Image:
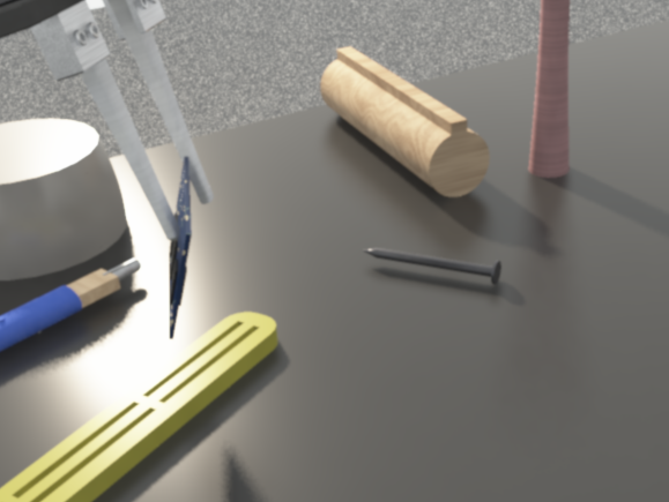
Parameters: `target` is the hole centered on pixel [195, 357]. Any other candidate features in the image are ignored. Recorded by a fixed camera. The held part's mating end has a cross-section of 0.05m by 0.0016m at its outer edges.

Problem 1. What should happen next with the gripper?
Swing the held part's rear end 16° left and 7° farther from the camera, pivoting on its bottom. Turn it 41° clockwise, as seen from its rear end. Shift the held part 4 mm right and 1 mm closer to the camera. Then guide it straight in.

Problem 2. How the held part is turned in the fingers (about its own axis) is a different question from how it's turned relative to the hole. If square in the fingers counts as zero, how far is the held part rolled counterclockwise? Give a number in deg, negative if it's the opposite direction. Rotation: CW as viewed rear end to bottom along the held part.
+22

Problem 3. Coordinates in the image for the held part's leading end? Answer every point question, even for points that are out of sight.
(170, 295)

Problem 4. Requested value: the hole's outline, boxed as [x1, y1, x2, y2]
[141, 320, 244, 397]

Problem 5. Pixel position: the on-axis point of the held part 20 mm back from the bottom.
(179, 243)

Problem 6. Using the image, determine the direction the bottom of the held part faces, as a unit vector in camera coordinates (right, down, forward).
[-0.24, 0.80, 0.55]

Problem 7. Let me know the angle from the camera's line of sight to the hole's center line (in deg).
57

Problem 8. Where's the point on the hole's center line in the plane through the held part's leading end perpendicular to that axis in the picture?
(183, 294)

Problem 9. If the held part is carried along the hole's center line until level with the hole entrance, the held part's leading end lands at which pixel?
(182, 357)

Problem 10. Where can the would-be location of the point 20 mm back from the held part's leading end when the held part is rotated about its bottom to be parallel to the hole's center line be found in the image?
(160, 241)
